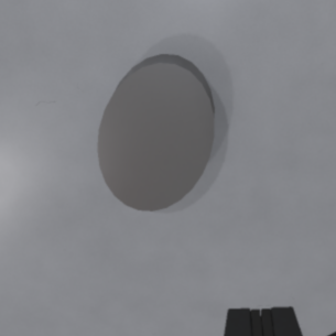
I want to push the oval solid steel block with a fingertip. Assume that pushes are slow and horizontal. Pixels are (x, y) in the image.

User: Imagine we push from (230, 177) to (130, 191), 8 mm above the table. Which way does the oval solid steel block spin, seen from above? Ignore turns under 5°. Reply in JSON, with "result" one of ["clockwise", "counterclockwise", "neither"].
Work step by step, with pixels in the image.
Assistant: In the image, it goes mostly left.
The center of mass is at (157, 137).
The push's line passes below the center of mass.
Pushing left, below the center of mass, turns it clockwise.
Answer: {"result": "clockwise"}
